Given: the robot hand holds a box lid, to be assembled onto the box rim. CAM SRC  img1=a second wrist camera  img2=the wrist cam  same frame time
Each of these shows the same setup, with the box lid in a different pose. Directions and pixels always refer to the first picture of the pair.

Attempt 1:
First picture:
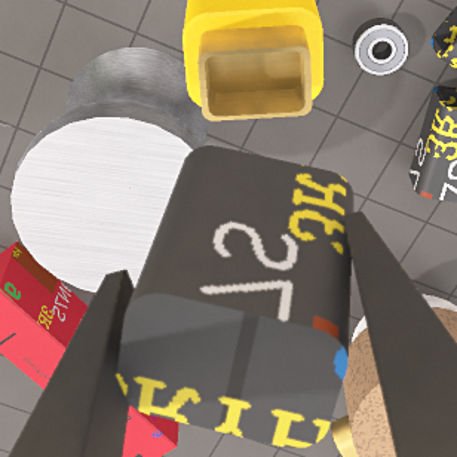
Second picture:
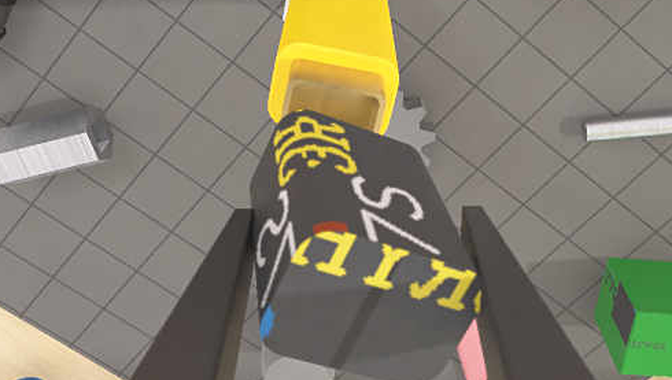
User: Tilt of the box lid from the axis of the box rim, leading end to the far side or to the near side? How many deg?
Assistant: near side, 1.3 degrees
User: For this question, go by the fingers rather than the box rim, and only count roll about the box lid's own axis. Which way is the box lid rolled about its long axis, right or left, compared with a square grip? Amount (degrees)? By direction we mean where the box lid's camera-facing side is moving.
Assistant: right, 25.9 degrees
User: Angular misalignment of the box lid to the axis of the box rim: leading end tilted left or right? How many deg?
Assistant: right, 8.6 degrees
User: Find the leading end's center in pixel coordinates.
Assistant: (261, 210)
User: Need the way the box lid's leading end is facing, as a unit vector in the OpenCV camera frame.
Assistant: [0.15, -0.45, 0.88]

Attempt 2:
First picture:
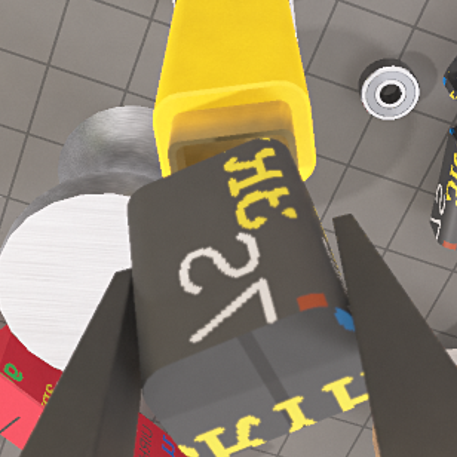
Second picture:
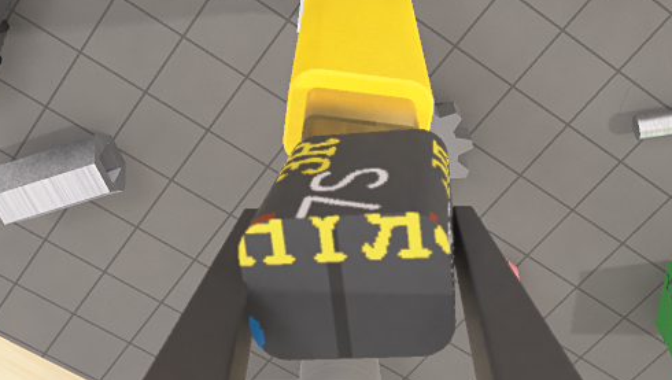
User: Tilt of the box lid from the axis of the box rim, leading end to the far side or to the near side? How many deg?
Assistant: near side, 8.1 degrees
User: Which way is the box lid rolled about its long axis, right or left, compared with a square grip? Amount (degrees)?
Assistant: left, 5.4 degrees
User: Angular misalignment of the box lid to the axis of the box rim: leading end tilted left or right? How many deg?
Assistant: left, 9.2 degrees
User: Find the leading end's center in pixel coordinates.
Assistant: (221, 207)
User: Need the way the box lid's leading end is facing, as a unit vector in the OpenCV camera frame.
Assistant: [-0.15, -0.52, 0.84]

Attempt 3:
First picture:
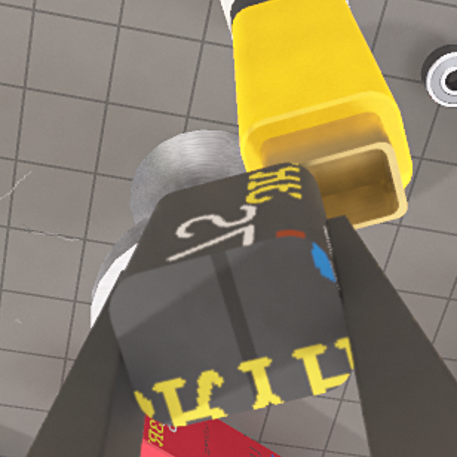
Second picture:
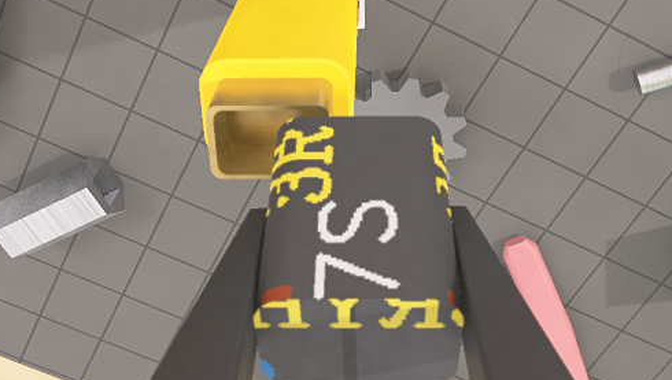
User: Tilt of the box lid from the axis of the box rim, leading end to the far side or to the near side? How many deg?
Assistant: far side, 14.2 degrees
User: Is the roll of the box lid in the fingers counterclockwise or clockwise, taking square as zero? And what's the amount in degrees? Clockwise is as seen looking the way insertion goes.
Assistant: counterclockwise, 0.3 degrees
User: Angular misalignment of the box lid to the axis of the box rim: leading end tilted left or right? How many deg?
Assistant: right, 2.1 degrees
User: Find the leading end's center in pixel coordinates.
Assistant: (243, 235)
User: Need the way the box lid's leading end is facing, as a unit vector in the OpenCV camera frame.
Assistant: [0.06, -0.17, 0.98]
